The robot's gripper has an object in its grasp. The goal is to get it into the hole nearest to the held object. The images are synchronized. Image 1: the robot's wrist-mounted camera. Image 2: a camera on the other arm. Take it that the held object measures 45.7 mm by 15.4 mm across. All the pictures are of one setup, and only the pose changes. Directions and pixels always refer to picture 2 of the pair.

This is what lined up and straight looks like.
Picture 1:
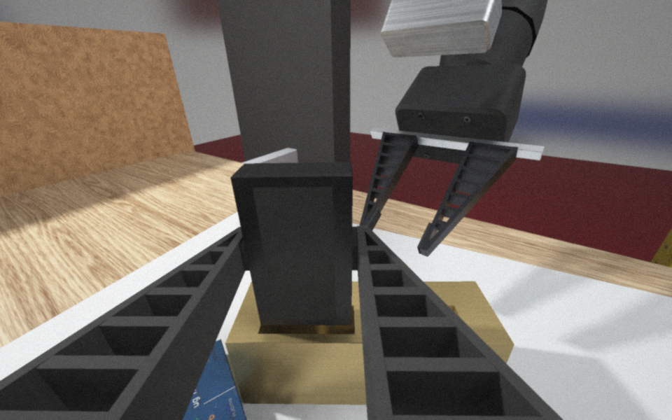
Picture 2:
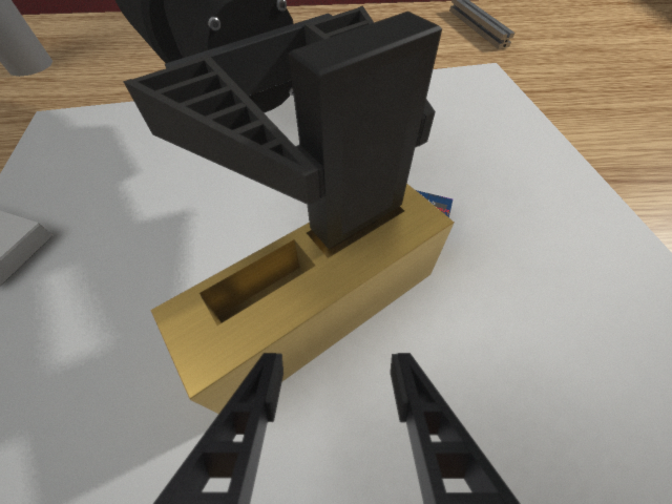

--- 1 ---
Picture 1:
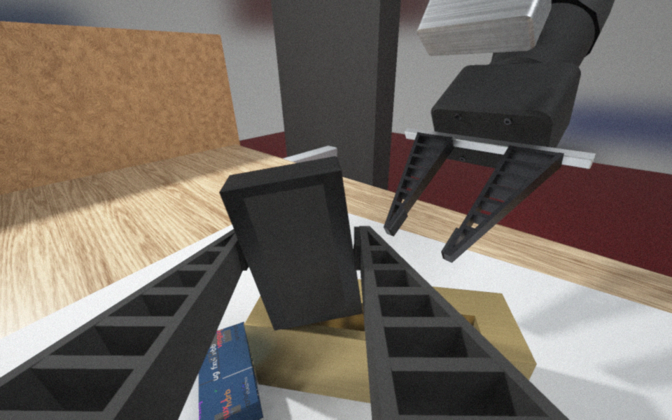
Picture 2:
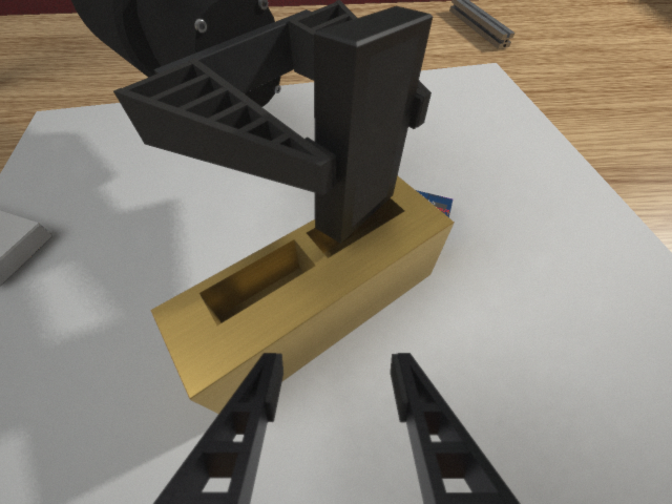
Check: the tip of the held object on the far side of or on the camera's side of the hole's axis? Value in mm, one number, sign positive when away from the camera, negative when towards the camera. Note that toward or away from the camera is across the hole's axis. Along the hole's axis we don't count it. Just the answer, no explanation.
4
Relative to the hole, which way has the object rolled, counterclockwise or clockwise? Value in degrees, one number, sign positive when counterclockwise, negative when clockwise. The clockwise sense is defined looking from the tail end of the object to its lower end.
15.7
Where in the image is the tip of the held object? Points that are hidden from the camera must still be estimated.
[356, 212]

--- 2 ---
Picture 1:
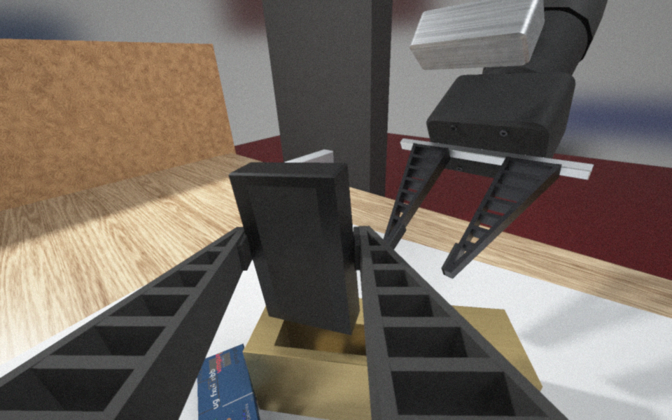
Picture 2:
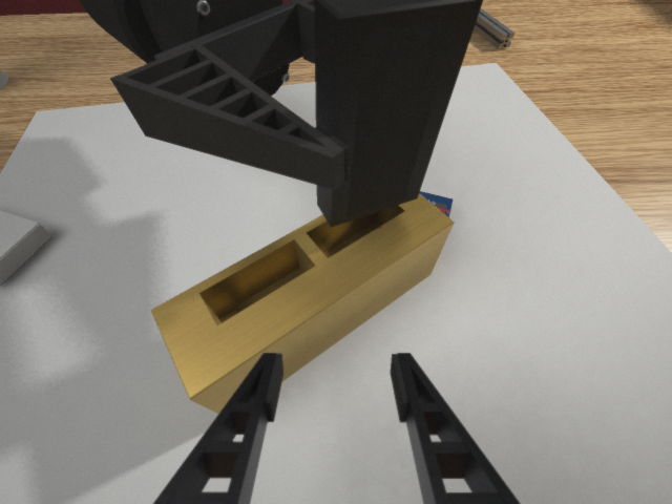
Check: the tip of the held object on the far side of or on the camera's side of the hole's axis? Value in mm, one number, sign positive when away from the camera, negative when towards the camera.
2
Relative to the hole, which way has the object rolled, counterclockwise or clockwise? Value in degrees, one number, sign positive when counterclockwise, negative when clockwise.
-11.0
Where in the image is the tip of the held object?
[367, 202]
